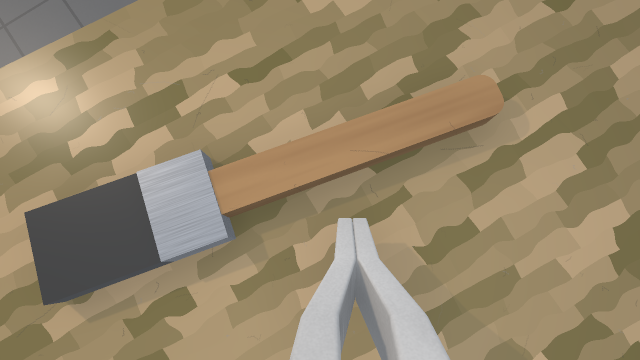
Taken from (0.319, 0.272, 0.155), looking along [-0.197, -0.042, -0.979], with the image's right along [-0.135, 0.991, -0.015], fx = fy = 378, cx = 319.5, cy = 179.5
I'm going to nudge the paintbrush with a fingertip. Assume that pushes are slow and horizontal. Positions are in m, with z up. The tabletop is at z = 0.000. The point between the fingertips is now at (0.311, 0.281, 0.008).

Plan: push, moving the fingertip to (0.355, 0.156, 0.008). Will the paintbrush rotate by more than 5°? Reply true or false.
false

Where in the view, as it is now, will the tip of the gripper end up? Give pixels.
(7, 311)

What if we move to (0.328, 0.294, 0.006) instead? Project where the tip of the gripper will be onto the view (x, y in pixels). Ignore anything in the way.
(380, 289)
